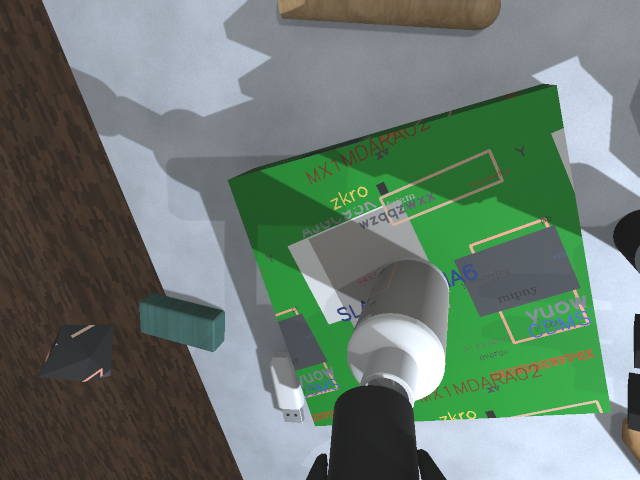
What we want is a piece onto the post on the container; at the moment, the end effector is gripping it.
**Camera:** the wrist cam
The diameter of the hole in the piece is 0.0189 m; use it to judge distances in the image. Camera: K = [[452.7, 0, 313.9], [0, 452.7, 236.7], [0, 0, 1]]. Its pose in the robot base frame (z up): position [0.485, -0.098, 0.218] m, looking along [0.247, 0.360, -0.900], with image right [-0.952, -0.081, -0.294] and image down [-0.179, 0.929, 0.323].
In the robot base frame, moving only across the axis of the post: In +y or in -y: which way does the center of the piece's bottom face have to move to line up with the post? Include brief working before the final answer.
Move right ≈ 2.4 mm, along [-1.00, 0.06, 0.00]
Move away from the camera ≈ -0.9 mm, along [0.06, 1.00, 0.00]
y: 2.4 × 0.06 + -0.9 × 1.0 = -0.8 mm
Final answer: -y

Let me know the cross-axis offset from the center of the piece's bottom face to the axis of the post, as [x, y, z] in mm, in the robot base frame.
[-2.5, -0.8, 0.0]

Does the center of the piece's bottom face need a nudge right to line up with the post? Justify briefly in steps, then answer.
Leading end at (373, 411), post at (385, 397)
Gap along the axis ≈ 6.6 mm
Pushed straight on, it lands at (377, 397)
Its miss has a component of 8.3 px left
Scale that way ≈ 3.4 px/mm
Offset = 8.3 / 3.4 = 2.4 mm
Final answer: yes

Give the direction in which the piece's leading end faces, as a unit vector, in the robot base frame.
[0.20, -0.18, -0.96]

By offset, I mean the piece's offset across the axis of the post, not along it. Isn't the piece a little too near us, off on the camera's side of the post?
No

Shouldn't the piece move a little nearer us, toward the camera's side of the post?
Yes

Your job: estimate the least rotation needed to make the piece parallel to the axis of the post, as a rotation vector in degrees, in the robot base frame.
[10, 11, 0]

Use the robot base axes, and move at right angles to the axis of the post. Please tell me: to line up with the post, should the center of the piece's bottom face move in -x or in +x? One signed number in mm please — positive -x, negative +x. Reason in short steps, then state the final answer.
Move right ≈ 2.4 mm, along [-1.00, 0.06, 0.00]
Move away from the camera ≈ -0.9 mm, along [0.06, 1.00, 0.00]
x: 2.4 × -1.0 + -0.9 × 0.06 = -2.5 mm
Final answer: 2.5

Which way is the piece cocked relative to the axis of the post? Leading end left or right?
left

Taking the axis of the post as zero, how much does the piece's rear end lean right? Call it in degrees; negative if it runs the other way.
12

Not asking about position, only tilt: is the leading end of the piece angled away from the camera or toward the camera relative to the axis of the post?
toward

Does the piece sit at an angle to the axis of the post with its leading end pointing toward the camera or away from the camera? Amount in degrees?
10° toward

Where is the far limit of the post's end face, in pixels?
(380, 418)

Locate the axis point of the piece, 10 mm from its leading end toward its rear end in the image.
(373, 442)

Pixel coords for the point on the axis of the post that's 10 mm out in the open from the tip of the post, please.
(380, 420)

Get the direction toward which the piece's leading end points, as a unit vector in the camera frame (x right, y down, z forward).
[0.11, -0.51, 0.85]

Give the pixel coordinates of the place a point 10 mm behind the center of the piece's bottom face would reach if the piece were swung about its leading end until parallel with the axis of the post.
(366, 436)

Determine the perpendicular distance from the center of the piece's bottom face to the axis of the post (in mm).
2.6
